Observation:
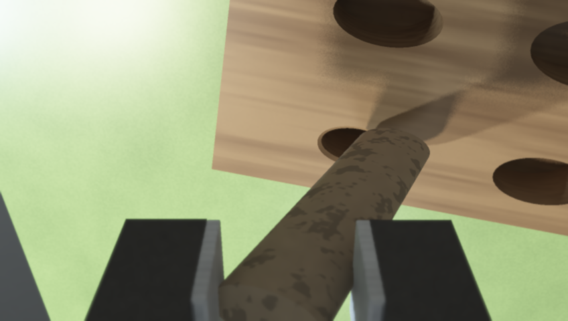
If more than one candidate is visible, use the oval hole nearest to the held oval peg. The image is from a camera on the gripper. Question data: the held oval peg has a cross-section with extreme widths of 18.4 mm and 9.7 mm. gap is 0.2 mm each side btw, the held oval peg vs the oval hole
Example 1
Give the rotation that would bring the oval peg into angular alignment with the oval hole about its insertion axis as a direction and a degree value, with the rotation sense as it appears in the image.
clockwise 8.9 deg
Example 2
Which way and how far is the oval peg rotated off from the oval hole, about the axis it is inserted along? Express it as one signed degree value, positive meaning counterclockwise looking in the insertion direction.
+8.9°
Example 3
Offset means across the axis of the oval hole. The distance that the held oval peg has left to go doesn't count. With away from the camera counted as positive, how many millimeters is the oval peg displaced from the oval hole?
-3.3 mm
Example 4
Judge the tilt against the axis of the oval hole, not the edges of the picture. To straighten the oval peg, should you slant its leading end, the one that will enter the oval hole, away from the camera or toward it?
toward
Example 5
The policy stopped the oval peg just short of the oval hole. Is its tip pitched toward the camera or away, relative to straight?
Its tip is pitched away from the camera.
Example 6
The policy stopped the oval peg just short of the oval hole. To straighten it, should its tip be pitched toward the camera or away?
Its tip should be pitched toward the camera.
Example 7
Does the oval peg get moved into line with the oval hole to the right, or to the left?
left
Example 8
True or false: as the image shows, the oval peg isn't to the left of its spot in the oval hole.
True
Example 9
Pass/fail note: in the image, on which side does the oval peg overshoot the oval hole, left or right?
Right
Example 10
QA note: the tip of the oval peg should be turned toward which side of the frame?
Left
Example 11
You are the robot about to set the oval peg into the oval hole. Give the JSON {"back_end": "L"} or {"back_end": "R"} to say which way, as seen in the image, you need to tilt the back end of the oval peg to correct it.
{"back_end": "R"}
